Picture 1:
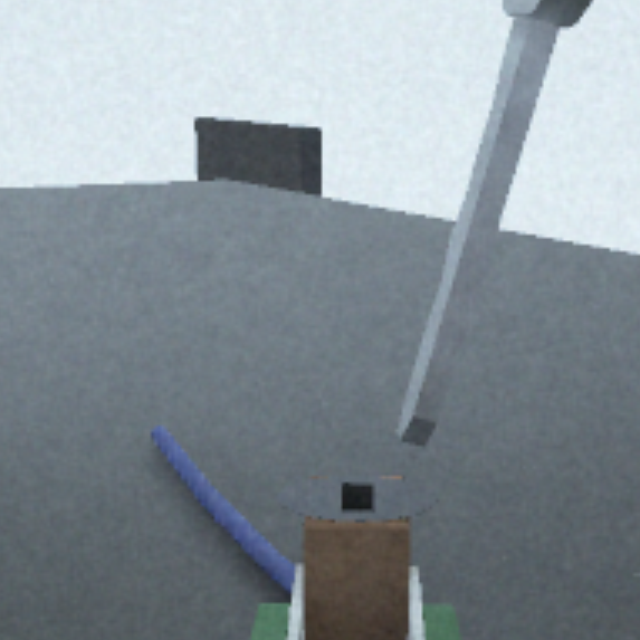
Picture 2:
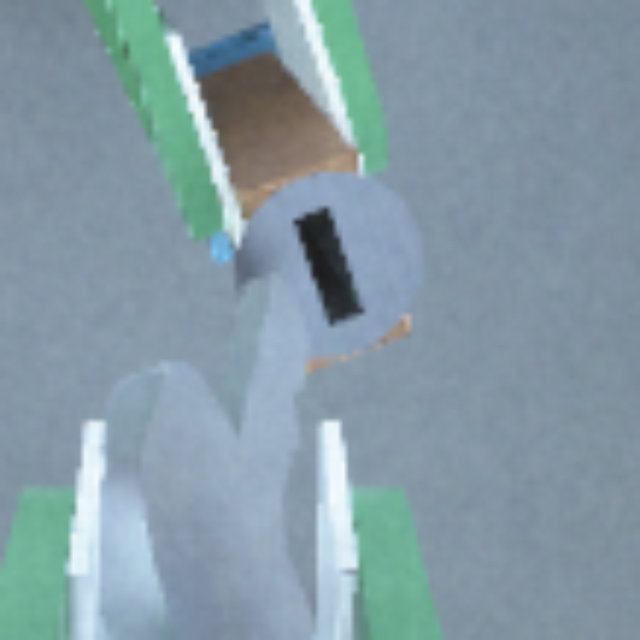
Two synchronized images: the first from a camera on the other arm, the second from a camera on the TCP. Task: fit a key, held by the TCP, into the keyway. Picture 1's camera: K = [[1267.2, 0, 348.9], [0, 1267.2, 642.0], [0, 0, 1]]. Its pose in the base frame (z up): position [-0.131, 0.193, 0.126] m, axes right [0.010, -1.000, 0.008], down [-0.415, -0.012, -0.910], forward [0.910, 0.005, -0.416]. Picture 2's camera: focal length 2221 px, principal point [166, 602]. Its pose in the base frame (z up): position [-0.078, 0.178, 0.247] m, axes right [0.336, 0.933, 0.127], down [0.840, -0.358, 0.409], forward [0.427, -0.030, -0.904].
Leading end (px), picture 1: [410, 439]
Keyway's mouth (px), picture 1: [357, 497]
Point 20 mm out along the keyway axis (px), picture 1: [360, 260]
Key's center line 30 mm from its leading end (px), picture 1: [521, 70]
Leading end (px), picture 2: [285, 313]
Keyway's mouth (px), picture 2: [329, 266]
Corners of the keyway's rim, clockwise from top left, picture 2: [293, 219], [329, 205], [363, 312], [329, 326]
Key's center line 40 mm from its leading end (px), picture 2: [232, 572]
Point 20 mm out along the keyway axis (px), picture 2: [390, 358]
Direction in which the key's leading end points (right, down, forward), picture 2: [0.12, -0.47, 0.87]
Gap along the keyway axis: 5.2 mm
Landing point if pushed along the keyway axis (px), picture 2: [272, 290]
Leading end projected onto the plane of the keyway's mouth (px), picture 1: [408, 497]
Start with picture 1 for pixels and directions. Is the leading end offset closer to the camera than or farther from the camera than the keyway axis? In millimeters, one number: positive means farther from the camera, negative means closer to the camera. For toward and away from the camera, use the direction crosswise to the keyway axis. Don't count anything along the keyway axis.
0.2
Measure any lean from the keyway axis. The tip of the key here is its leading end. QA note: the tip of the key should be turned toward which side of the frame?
Right
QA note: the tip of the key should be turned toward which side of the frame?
Right
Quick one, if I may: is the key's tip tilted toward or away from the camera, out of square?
Away
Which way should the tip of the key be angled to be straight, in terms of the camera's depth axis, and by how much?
Toward the camera, 2°
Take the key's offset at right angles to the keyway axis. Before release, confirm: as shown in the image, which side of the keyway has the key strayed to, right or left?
Right
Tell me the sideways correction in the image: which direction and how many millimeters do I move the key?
Left, 4.5 mm
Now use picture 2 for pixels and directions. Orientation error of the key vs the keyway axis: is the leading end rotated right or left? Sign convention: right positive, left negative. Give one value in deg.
15
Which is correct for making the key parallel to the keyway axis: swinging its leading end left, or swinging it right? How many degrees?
Left, 15°
